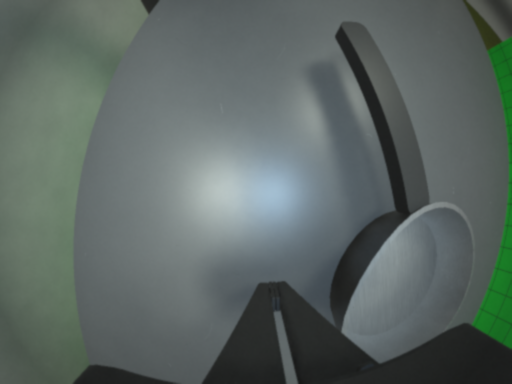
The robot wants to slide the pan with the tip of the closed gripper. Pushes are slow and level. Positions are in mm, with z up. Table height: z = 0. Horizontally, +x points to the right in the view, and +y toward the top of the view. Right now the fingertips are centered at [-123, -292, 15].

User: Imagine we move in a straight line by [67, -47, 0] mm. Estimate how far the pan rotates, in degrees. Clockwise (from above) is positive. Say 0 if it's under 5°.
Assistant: -31
